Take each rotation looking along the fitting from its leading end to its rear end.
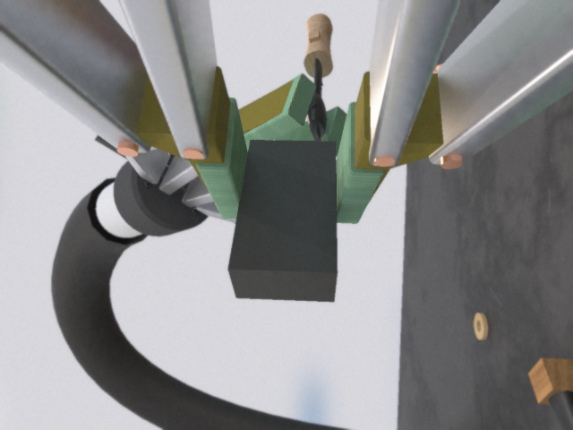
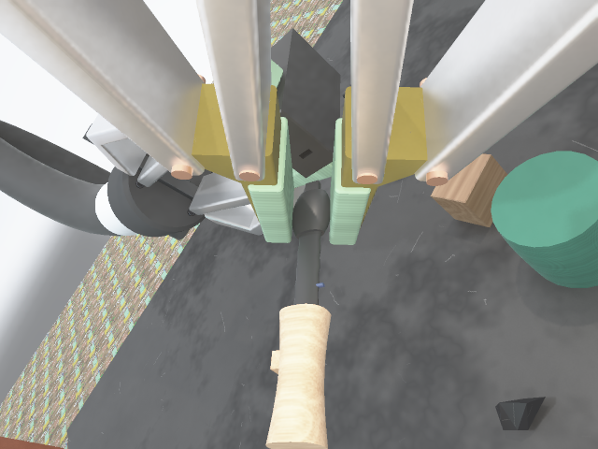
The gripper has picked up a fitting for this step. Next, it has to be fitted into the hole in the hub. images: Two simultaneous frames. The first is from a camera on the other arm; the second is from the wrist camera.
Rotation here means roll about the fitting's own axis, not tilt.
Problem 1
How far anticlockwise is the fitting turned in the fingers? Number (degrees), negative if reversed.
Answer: -25
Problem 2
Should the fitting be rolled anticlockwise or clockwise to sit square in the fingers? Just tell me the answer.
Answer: Anticlockwise
